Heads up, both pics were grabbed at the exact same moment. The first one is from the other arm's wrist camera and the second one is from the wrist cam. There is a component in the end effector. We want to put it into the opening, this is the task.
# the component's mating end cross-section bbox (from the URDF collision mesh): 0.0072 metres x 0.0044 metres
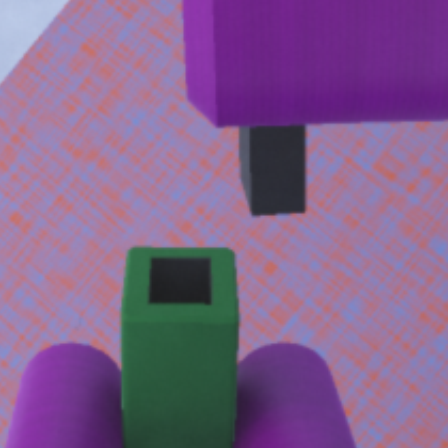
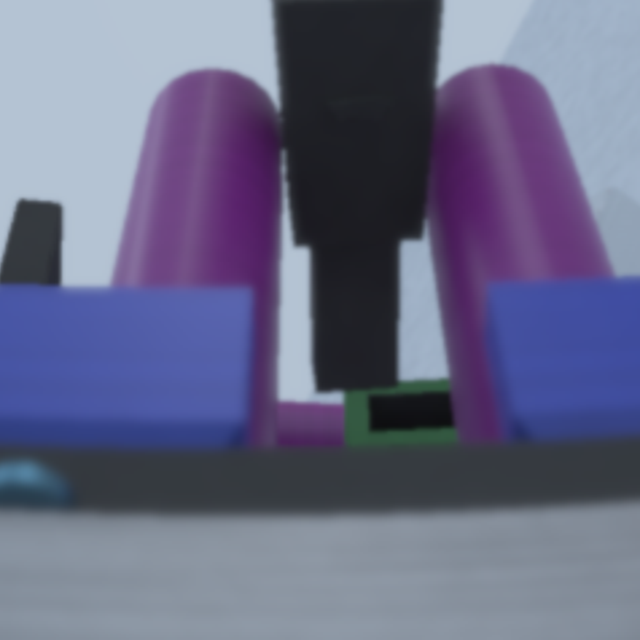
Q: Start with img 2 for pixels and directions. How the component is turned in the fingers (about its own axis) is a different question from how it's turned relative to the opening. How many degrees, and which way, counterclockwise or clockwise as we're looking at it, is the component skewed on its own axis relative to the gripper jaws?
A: 5 degrees counterclockwise
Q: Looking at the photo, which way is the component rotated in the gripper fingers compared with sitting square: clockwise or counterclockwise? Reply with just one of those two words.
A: counterclockwise
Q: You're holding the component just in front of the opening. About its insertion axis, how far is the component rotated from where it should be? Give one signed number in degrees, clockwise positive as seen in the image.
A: -5°
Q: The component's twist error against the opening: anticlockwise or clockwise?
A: The twist error is anticlockwise.
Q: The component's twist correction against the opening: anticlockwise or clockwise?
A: The twist correction is clockwise.
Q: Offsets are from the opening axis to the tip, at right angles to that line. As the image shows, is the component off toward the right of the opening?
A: No
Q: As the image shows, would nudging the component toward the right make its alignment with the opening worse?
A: No
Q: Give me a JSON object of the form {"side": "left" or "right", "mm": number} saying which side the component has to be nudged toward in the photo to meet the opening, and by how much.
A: {"side": "right", "mm": 5.2}
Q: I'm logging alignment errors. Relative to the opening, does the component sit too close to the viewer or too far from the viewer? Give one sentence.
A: It sits too close to the viewer.
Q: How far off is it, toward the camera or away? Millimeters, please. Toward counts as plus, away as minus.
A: +7.6 mm
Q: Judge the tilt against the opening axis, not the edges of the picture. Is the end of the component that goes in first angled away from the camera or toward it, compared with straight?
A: toward
